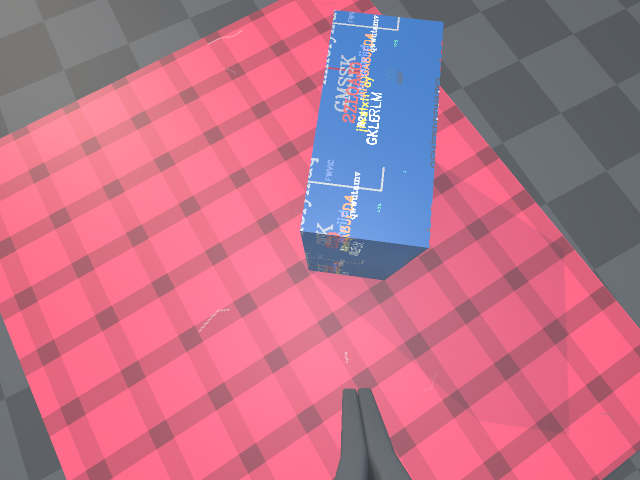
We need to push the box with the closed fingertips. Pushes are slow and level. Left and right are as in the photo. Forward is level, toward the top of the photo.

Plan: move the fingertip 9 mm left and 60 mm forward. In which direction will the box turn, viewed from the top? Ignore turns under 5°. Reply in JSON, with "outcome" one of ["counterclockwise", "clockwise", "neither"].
{"outcome": "clockwise"}
